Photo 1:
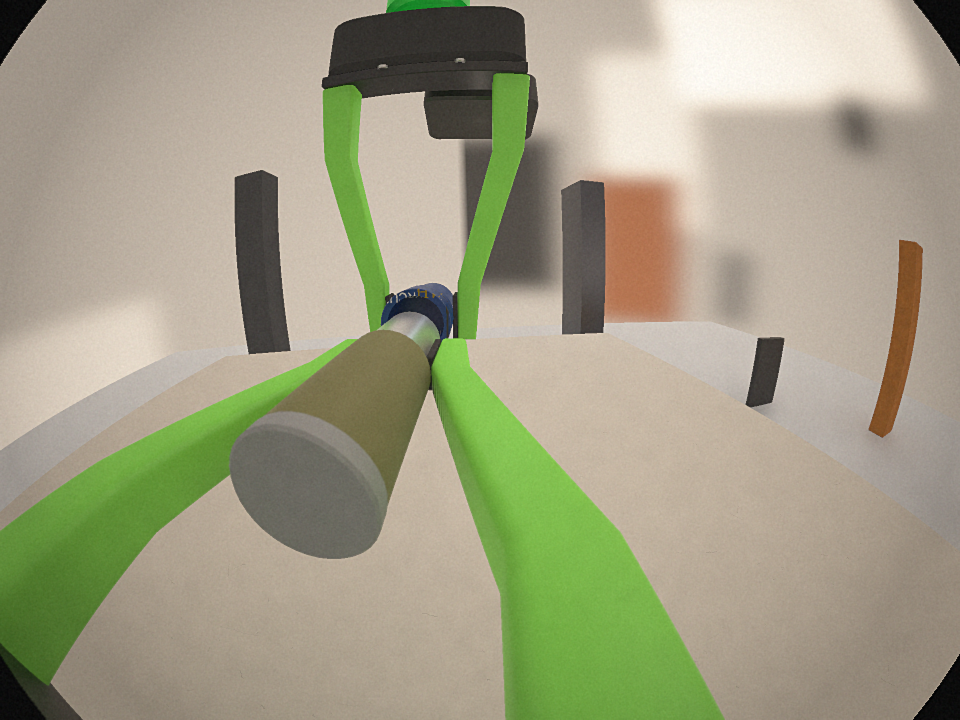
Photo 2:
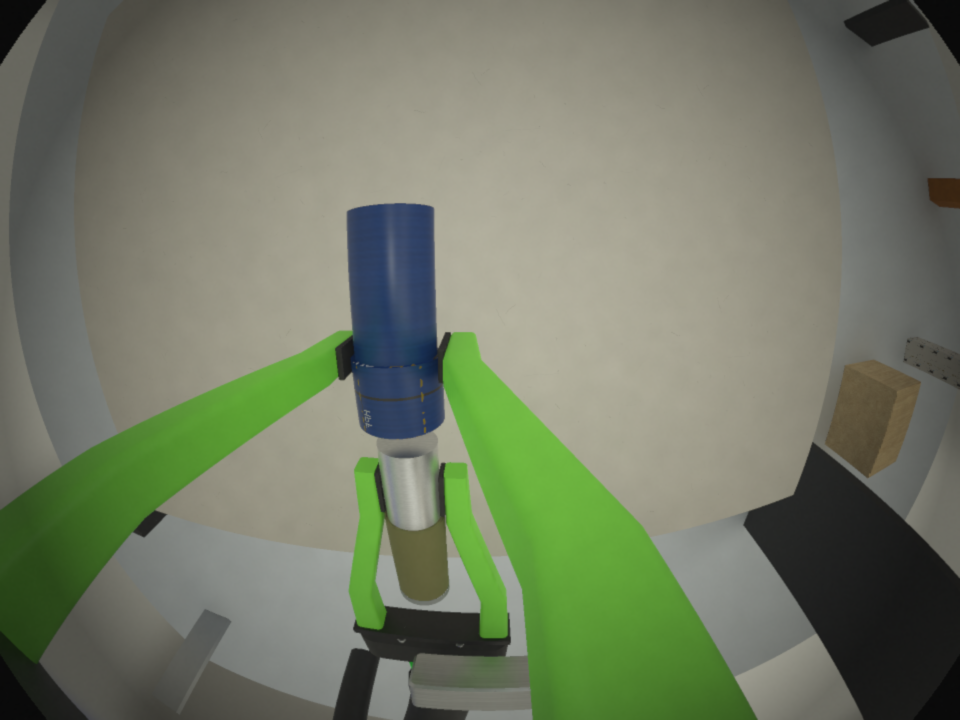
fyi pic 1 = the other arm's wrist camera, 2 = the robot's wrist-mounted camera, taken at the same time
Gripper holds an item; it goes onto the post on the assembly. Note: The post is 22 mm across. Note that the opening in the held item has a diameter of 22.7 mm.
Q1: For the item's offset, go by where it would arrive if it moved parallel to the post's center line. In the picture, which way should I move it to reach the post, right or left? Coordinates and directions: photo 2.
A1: right
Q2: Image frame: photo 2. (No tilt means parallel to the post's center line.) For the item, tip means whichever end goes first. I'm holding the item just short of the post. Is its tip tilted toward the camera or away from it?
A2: Toward the camera.
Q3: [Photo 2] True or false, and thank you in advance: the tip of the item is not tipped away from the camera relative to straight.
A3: True
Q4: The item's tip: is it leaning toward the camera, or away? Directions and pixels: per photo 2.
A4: toward
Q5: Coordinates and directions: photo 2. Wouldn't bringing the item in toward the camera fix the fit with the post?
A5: No
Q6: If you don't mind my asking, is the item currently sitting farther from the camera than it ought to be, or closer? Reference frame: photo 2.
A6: closer
